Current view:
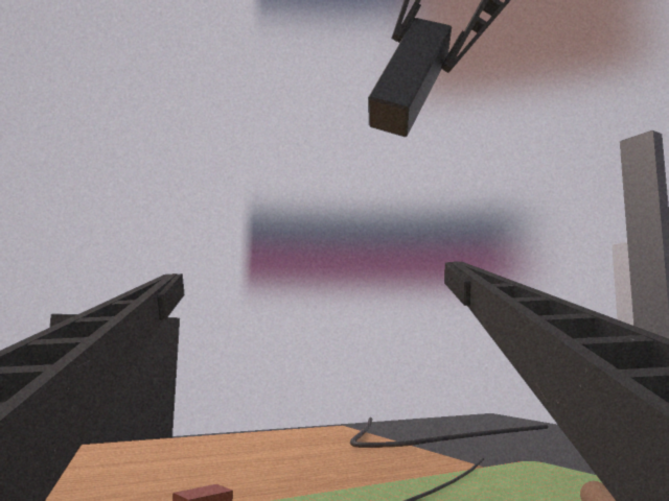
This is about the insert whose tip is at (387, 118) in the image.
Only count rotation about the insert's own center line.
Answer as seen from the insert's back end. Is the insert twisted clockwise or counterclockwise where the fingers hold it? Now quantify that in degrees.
22.1° clockwise
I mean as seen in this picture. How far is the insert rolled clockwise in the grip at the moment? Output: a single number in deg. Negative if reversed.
-22.1
